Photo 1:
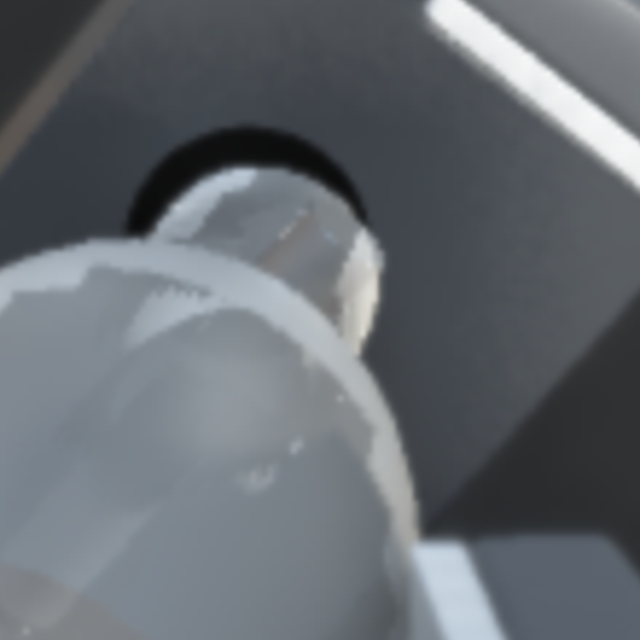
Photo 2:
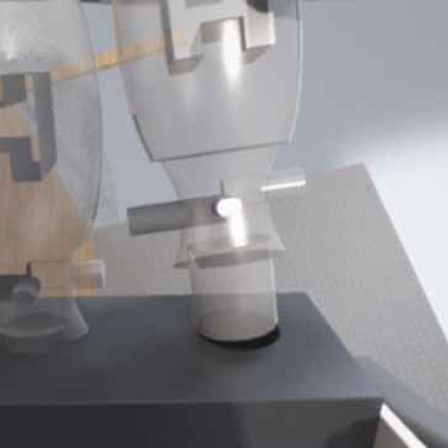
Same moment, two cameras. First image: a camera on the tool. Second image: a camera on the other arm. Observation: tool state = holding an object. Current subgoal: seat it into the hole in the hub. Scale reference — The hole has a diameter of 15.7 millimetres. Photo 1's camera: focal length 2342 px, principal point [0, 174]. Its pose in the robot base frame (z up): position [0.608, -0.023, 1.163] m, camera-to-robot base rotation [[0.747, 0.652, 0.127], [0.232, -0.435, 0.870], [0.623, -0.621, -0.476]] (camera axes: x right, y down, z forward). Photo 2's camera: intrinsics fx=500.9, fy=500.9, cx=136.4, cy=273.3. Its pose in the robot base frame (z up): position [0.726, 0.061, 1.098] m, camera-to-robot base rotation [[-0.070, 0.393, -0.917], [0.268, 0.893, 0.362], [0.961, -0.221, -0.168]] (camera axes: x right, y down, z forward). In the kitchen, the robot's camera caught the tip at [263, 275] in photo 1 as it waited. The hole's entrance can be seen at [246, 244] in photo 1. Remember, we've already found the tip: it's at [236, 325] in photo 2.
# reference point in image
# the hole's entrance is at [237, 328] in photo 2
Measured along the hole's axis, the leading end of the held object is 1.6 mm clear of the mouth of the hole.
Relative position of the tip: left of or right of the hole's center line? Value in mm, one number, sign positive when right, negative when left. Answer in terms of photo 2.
-0.2
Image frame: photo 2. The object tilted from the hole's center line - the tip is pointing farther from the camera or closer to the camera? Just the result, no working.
Closer
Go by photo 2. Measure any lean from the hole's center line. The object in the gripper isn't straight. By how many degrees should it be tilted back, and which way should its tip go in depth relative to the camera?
7°, tip away from the camera
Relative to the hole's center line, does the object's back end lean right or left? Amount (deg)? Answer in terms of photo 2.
Left, 9°
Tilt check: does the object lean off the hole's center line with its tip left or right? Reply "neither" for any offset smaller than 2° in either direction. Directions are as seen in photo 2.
Right
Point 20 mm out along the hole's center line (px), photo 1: [258, 348]
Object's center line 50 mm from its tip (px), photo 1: [76, 616]
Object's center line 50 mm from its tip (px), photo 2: [206, 34]
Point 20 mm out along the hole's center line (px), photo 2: [244, 227]
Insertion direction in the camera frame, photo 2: [0.02, 0.92, 0.39]
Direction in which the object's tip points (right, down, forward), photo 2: [0.14, 0.96, 0.24]
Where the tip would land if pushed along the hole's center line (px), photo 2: [236, 333]
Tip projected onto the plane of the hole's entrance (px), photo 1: [262, 268]
